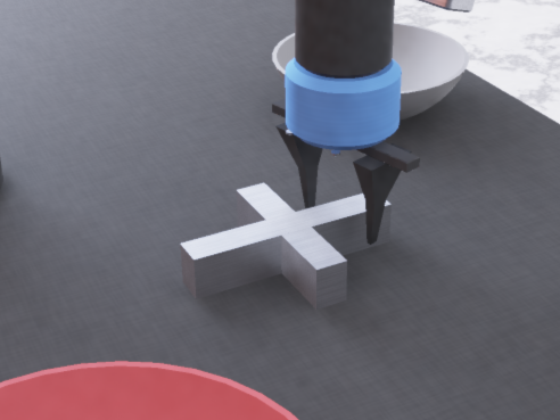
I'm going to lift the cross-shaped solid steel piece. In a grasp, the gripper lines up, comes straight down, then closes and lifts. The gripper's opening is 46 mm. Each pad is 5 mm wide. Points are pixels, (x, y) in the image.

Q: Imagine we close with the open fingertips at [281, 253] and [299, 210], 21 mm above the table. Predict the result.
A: It's held firmly, and lifts cleanly.
